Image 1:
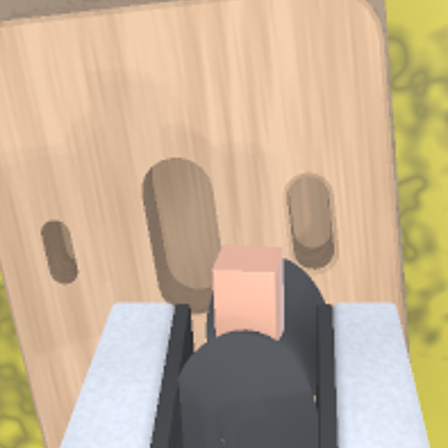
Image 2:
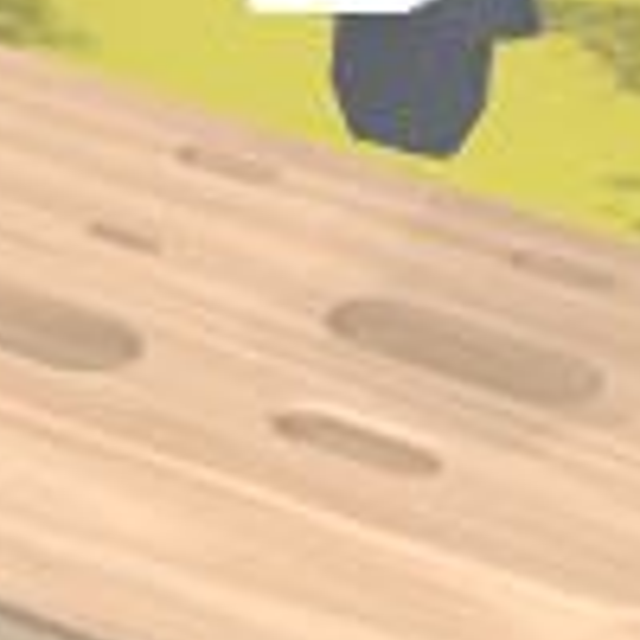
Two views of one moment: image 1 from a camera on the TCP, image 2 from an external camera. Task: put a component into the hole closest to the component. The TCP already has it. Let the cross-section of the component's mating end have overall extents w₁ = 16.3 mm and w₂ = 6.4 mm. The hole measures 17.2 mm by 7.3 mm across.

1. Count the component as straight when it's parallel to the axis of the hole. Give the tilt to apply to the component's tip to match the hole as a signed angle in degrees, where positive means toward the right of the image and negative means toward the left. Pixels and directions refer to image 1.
-6.7°
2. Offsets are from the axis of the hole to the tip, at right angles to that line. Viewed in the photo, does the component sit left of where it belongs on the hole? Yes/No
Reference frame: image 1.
Yes
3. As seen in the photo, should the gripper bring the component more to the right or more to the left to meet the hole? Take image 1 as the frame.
It should bring it more to the right.
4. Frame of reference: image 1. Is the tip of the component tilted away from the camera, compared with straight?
No
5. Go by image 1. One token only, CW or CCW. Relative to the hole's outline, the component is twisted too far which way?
CW
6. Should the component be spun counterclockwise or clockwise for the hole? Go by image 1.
Counterclockwise
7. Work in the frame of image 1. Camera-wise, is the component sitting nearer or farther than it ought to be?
farther
